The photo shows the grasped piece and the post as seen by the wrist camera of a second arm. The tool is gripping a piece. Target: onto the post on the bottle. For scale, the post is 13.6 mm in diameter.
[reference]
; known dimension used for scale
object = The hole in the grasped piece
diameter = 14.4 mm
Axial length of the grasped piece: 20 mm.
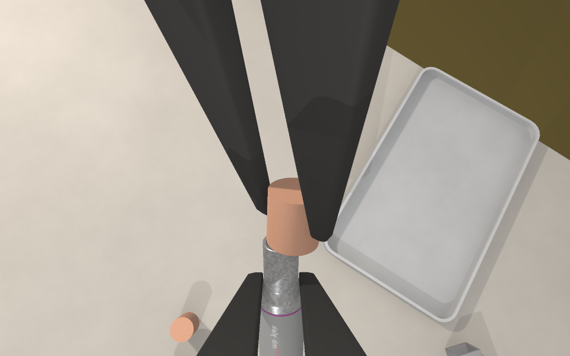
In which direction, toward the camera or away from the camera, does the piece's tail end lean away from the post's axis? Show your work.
If it were straight, the piece would be seen about 56° from end-on
It's seen about 54° from end-on
Its tail end leans 56 - 54 = 2° toward the camera, so its leading end points away from the camera
=> toward

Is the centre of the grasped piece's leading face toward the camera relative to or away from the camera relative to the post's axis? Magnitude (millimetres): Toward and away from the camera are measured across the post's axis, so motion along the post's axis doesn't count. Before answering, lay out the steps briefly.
Leading end at (292, 239), post at (280, 240)
Gap along the axis ≈ 5.1 mm
Pushed straight on, it lands at (292, 251)
Its miss has a component of 10.6 px toward the camera
Scale that way ≈ 1.64 px/mm
Offset = 10.6 / 1.64 = 6.5 mm
=> toward, 6.5 mm
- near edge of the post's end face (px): (280, 252)
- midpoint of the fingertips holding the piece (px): (292, 222)
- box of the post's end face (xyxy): [262, 231, 299, 252]
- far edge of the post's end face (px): (281, 230)
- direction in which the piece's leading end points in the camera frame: [-0.05, 0.90, 0.43]
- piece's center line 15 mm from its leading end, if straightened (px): (293, 201)
